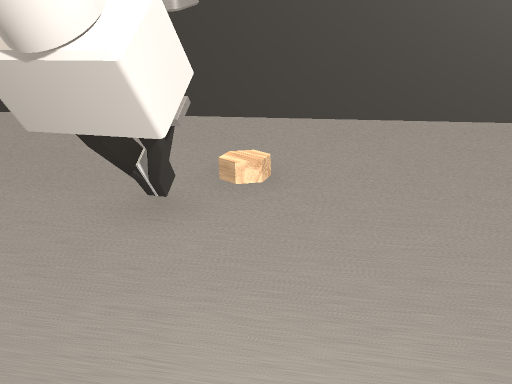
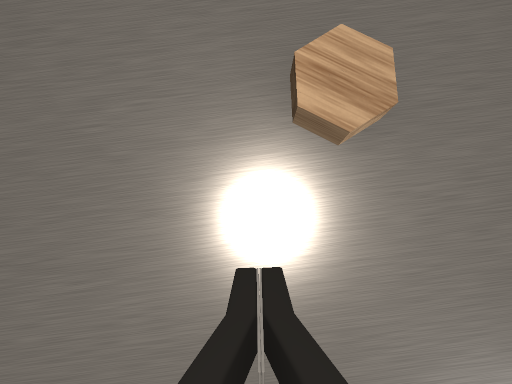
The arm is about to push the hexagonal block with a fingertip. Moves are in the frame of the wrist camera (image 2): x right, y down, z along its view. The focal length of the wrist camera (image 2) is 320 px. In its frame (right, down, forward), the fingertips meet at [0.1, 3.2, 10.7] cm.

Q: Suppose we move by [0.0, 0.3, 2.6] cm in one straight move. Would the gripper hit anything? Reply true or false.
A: true

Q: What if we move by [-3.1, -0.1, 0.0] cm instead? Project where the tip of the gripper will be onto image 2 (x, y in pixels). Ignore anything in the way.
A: [166, 284]

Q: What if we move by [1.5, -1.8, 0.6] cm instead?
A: [300, 232]
